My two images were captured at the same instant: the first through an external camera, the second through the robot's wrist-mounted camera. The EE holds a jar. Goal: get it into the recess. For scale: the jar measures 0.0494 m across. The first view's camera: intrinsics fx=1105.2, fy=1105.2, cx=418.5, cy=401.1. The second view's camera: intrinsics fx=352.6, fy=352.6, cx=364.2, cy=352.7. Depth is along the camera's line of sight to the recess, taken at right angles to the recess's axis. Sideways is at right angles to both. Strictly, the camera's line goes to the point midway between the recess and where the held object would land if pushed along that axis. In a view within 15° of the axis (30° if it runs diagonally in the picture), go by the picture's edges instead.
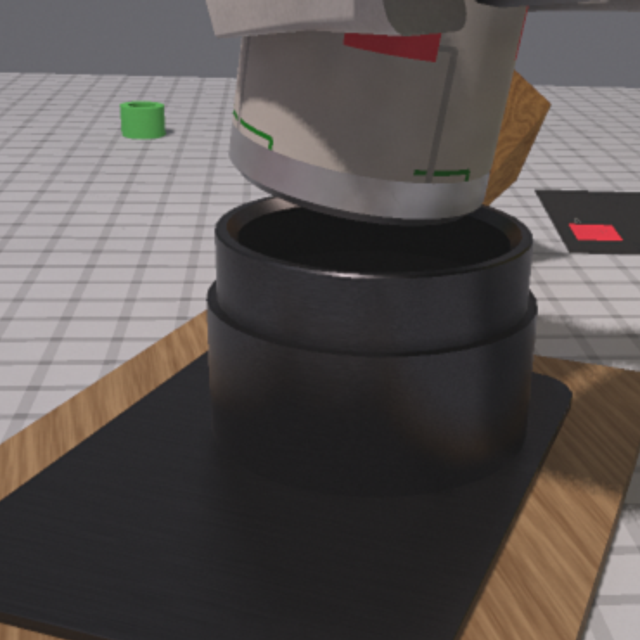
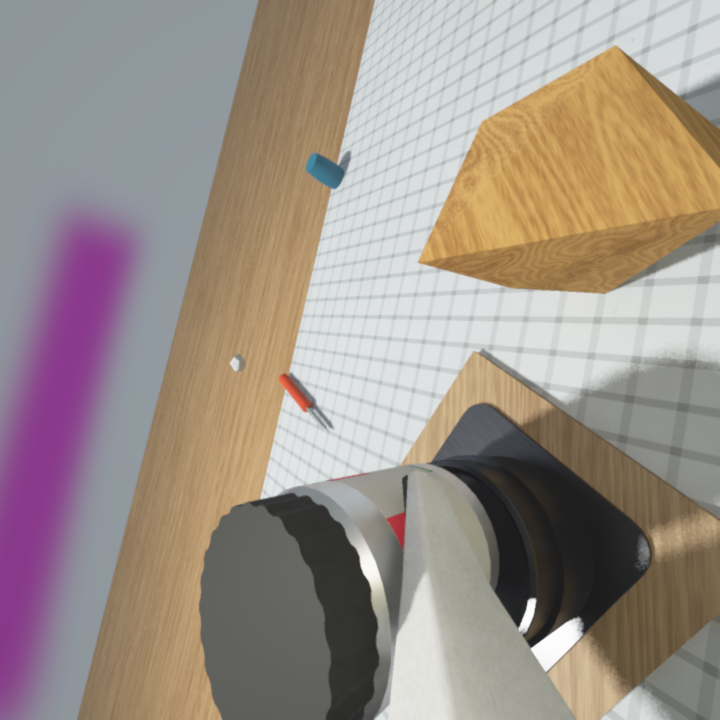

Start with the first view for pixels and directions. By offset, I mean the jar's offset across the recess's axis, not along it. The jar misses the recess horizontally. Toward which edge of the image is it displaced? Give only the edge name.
left
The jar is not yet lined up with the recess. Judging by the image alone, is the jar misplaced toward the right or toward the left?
Toward the left
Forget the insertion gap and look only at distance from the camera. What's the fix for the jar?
Move it toward the camera.
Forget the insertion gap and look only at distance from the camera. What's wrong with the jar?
Too far from the camera.
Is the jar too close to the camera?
No.
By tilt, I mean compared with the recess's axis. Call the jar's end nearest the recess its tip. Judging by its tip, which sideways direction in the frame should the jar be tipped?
Right
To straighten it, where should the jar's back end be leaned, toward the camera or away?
It should be leaned away from the camera.
